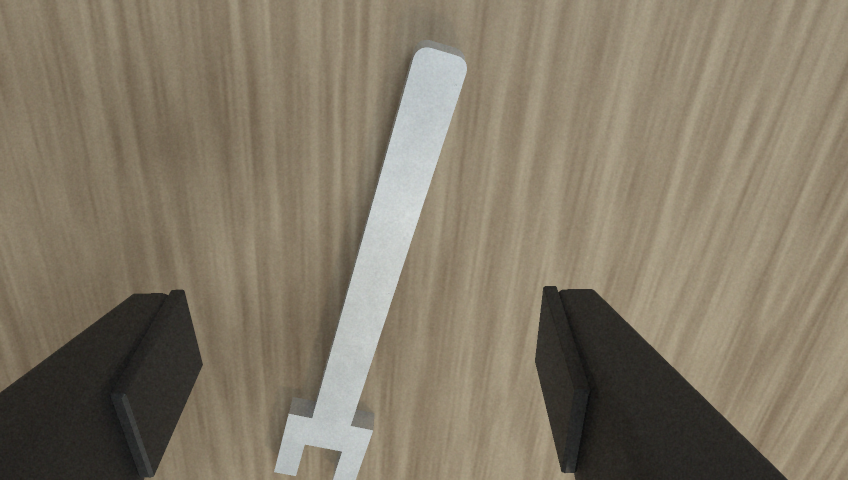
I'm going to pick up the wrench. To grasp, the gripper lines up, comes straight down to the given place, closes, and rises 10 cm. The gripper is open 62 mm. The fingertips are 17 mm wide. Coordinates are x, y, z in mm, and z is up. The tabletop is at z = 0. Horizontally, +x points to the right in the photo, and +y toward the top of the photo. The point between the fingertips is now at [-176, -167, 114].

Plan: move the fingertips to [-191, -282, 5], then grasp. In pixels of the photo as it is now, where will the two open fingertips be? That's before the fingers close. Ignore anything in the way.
[290, 377] and [435, 375]

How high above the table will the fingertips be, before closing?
5 mm

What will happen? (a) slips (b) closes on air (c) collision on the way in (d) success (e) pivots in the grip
d
